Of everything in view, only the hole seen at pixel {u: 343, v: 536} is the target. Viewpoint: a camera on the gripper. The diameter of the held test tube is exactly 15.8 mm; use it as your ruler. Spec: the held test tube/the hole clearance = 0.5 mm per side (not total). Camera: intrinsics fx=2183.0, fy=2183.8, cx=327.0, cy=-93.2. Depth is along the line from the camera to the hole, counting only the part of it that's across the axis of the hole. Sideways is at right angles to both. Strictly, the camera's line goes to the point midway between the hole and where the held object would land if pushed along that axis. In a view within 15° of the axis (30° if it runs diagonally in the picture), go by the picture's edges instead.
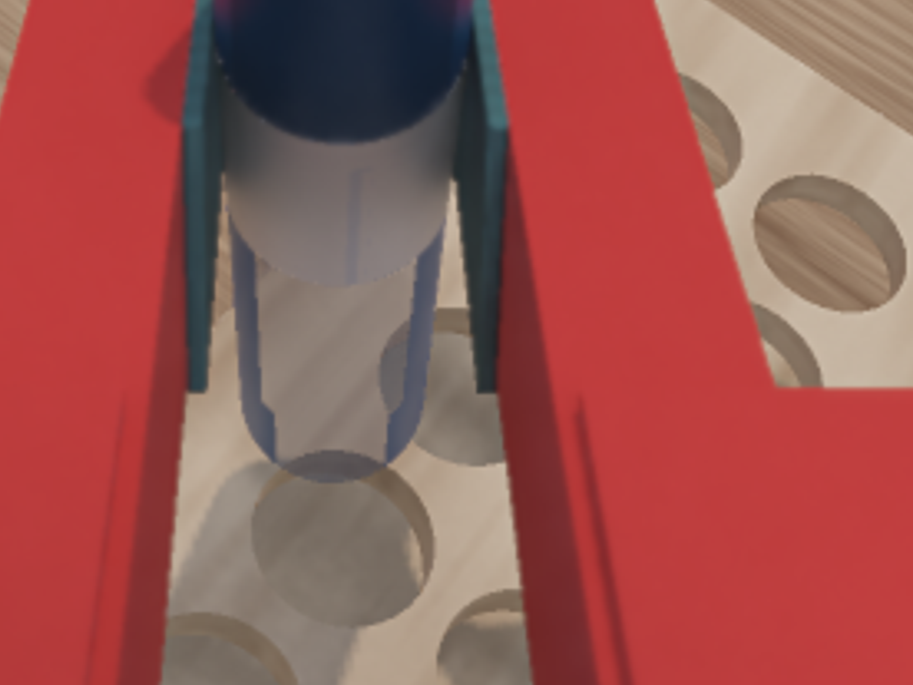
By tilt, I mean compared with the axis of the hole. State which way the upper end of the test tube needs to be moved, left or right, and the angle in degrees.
Right, 7.1 degrees
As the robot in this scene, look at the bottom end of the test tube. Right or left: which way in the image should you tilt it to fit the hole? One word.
left
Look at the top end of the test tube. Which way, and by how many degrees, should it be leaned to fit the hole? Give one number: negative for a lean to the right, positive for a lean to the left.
-7.1°
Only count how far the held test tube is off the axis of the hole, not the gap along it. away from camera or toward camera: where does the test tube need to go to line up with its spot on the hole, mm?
toward camera, 4.5 mm
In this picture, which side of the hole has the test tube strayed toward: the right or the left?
It has strayed toward the left.
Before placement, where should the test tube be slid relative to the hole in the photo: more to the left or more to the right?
It should be slid more to the right.
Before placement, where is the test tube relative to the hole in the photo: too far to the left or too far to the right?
It's too far to the left.
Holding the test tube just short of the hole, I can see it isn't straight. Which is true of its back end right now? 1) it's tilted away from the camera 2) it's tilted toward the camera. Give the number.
2
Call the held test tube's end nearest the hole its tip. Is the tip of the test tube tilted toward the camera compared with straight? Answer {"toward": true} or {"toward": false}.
{"toward": false}
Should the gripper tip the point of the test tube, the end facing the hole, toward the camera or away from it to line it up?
Toward the camera
